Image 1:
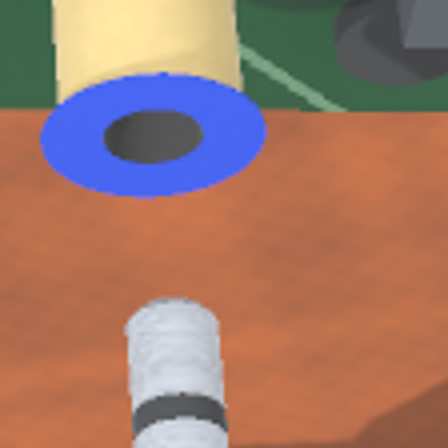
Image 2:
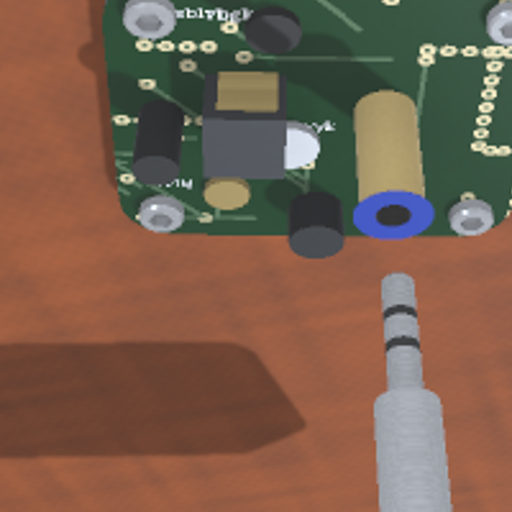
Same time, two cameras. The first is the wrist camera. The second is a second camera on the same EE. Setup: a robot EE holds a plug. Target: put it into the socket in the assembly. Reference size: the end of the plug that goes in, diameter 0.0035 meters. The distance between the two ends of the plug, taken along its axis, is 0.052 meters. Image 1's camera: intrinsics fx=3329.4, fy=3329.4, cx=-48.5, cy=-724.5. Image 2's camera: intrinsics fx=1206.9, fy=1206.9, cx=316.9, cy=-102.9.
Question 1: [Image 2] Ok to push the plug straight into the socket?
Yes. It's lined up and straight, so slide it straight in.
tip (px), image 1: (171, 313)
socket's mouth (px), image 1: (153, 136)
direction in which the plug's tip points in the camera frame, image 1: [-0.02, -0.69, 0.72]
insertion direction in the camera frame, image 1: [-0.02, -0.69, 0.72]
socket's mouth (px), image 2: (393, 215)
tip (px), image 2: (397, 278)
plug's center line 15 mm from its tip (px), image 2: (408, 414)
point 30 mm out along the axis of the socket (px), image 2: (415, 488)
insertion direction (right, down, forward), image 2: [-0.02, -0.64, 0.77]
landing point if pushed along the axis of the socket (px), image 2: (392, 216)
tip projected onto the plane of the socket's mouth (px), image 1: (157, 133)
